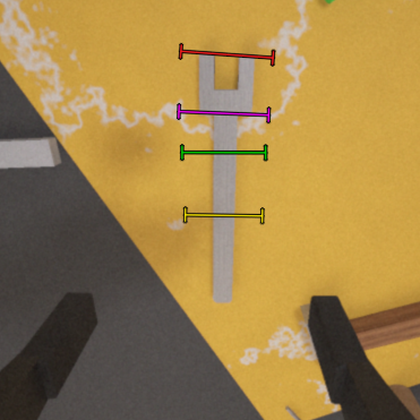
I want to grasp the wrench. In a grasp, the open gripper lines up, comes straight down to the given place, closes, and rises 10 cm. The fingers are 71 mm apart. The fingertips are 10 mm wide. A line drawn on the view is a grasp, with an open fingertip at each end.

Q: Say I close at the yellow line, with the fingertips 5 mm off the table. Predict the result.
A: It's held firmly, and lifts cleanly.
